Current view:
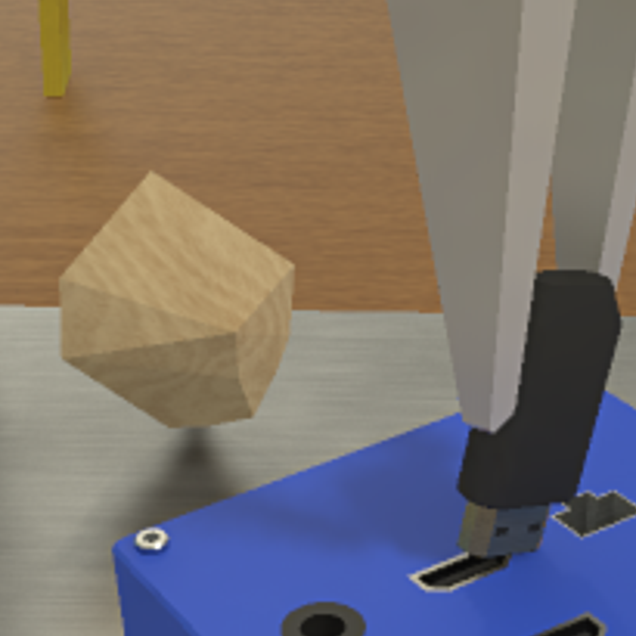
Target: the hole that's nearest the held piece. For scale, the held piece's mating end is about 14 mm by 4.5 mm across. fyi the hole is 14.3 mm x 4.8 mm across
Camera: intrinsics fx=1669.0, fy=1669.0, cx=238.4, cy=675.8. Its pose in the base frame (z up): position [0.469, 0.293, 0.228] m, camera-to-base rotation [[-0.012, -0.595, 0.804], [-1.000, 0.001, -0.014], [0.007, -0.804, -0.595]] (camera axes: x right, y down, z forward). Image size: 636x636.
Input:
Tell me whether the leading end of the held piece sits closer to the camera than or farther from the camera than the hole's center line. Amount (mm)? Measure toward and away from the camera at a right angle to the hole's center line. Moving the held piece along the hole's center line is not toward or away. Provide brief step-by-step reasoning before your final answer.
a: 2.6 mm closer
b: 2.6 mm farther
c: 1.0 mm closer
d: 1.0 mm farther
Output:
Tip at (502, 548), hole at (465, 568)
Gap along the axis ≈ 2.0 mm
Pushed straight in, it lands at (502, 559)
Its miss has a component of 10.0 px farther from the camera
Scale that way ≈ 3.88 px/mm
Offset = 10.0 / 3.88 = 2.6 mm
Answer: b
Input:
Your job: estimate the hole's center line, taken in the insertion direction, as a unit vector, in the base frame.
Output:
[0.04, -0.08, -1.00]
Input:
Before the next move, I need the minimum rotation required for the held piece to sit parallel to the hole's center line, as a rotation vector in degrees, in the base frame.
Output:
[-13, -9, 0]
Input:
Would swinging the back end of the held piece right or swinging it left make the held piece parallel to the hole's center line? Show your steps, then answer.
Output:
Tip at (502, 548)
30 mm back along its center line: (550, 357)
If it were straight, that would be at (508, 370)
The difference has a component of 42.3 px right
At about 7.28 px/mm, that's 42.3 / 7.28 = 5.8 mm
Its back end leans asin(5.8 / 30) = 11° that way, so its tip points left
Answer: left
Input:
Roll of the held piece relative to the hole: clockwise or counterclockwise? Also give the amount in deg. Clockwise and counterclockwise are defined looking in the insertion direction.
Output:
clockwise, 1°
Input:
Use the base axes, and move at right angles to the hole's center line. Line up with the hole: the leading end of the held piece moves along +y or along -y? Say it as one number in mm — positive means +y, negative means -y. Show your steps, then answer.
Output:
Move right ≈ -5.4 mm, along [-0.14, -0.99, 0.07]
Move farther from the camera ≈ -2.6 mm, along [0.99, -0.14, 0.05]
y: -5.4 × -0.99 + -2.6 × -0.14 = 5.7 mm
Answer: 5.7
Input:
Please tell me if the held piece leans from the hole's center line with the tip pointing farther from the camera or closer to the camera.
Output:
closer
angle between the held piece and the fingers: 17°
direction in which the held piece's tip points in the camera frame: [-0.15, 0.86, 0.50]
